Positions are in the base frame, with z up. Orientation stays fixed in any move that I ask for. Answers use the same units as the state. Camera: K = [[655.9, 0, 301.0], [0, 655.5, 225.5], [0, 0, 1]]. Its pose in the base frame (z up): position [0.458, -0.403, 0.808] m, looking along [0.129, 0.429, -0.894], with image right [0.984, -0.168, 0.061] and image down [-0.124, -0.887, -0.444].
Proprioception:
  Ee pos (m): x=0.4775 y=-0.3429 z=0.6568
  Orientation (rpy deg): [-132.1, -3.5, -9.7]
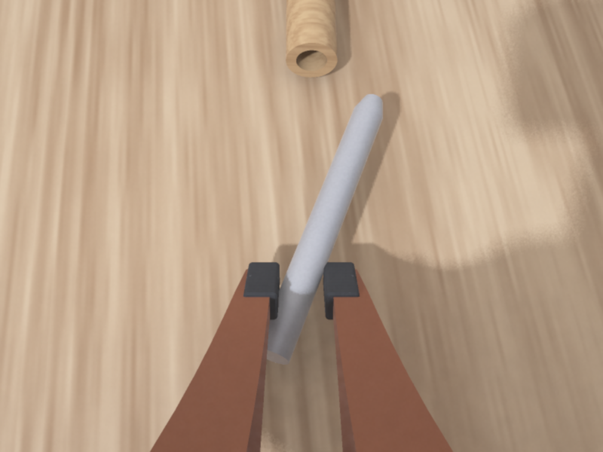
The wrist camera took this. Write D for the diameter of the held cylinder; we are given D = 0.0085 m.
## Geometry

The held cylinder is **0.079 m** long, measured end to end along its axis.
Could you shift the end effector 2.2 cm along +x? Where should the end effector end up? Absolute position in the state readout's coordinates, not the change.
x=0.4995 y=-0.3429 z=0.6568
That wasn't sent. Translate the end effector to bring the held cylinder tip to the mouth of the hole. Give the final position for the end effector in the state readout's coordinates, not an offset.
x=0.4641 y=-0.3211 z=0.6500
